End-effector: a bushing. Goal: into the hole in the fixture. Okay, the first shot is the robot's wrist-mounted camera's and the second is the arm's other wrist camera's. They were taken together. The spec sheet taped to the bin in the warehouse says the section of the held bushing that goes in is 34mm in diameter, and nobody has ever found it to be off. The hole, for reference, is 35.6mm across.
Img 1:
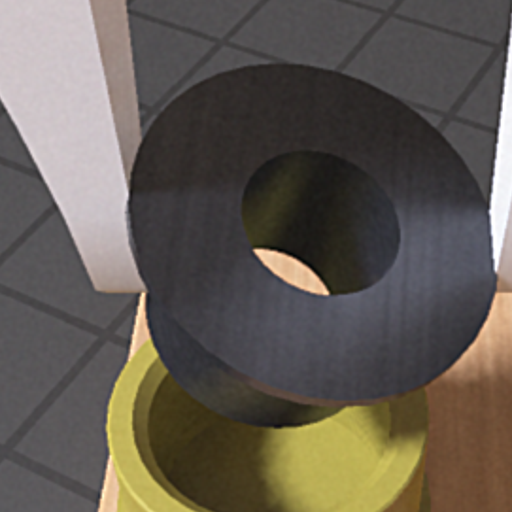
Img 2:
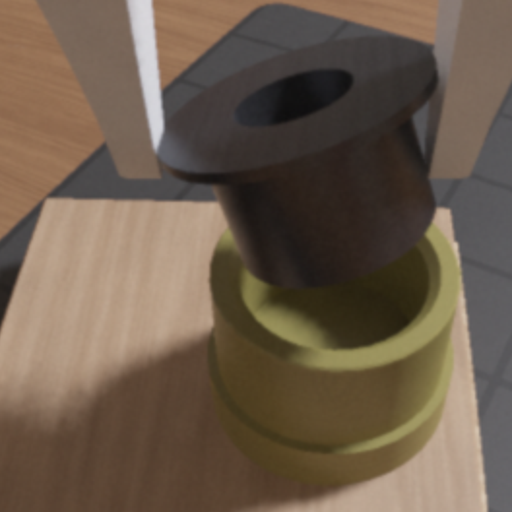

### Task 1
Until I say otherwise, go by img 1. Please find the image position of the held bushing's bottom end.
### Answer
(267, 312)

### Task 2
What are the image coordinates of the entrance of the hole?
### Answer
(268, 408)

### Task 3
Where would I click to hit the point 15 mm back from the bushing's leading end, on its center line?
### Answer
(299, 259)

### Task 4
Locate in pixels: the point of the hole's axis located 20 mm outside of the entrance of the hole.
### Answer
(263, 317)

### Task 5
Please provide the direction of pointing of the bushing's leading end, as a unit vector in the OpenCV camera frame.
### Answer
[-0.30, 0.41, 0.86]

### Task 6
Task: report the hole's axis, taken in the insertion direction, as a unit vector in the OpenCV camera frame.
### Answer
[0.00, 0.64, 0.77]

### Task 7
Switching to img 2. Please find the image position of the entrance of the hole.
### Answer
(335, 267)

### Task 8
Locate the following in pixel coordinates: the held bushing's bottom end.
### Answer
(337, 226)

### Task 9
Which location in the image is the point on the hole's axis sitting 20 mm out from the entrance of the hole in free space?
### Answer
(339, 186)

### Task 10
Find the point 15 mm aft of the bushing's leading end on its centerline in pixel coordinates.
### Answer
(311, 149)

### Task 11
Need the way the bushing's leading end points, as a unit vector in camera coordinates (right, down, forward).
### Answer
[0.30, 0.83, 0.47]

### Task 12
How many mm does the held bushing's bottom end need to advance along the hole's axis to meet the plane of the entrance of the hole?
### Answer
15.4 mm

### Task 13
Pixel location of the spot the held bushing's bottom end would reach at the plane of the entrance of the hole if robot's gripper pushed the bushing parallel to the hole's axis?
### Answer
(334, 287)

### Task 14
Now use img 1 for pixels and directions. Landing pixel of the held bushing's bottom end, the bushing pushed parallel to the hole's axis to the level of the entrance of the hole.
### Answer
(271, 381)

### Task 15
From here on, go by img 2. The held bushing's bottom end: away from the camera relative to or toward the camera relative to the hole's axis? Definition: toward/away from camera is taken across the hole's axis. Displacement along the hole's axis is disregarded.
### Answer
toward

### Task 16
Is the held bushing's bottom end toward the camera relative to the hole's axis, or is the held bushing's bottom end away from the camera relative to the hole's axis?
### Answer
toward

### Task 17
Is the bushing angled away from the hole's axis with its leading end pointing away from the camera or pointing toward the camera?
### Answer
toward

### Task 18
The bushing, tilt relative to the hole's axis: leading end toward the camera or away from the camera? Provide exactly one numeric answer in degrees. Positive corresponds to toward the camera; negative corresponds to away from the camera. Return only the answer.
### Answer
13

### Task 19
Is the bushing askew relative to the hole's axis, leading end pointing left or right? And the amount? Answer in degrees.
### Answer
right, 19 deg

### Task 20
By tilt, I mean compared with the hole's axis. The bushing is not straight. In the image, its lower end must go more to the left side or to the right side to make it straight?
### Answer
left
